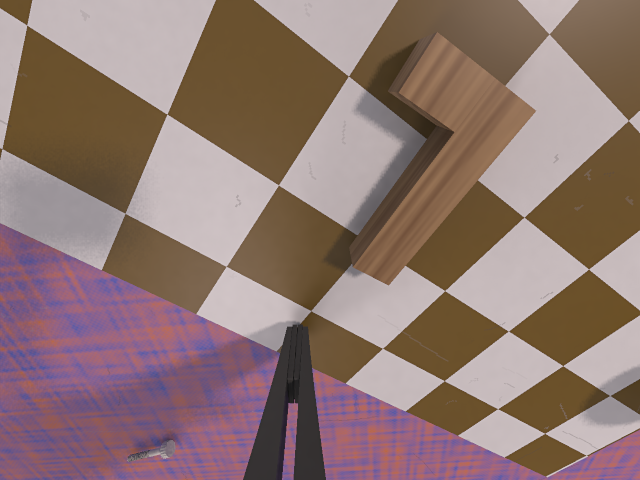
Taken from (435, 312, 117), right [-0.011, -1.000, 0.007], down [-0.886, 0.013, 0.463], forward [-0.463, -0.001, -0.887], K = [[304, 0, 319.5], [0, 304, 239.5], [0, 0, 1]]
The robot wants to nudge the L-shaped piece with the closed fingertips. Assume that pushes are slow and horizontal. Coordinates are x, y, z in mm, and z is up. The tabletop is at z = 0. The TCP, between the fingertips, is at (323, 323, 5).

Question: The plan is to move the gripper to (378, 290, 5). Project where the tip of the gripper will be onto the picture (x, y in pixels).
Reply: (372, 235)

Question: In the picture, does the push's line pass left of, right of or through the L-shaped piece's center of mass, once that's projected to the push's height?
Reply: Through it

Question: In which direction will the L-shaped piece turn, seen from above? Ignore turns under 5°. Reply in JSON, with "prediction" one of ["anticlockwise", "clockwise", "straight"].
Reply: {"prediction": "straight"}
